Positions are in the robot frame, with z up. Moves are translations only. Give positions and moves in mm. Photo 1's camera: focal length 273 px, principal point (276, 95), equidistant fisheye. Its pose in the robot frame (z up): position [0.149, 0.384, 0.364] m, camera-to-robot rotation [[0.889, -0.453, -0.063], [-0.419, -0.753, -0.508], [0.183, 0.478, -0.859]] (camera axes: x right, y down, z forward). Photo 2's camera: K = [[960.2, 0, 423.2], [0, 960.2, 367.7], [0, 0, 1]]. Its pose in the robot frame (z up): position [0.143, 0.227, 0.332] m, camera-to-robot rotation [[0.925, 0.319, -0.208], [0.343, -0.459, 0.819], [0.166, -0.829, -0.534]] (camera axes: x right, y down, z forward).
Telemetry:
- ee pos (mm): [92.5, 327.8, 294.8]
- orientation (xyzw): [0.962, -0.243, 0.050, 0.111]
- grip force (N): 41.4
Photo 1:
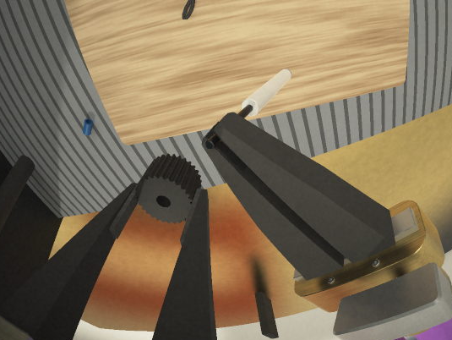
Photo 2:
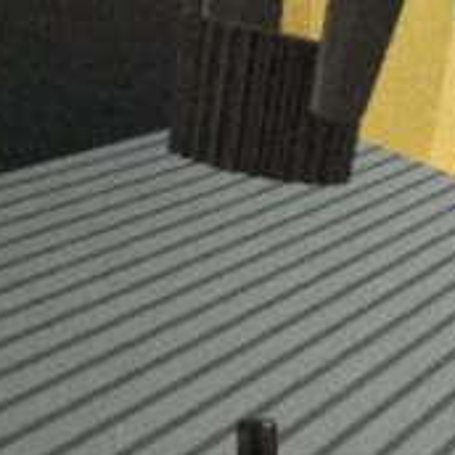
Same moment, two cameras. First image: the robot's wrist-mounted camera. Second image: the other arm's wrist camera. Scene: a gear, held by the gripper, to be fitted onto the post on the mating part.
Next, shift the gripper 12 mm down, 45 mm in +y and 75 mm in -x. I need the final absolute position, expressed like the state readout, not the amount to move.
[17.5, 372.8, 282.8]
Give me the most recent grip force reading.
41.4 N
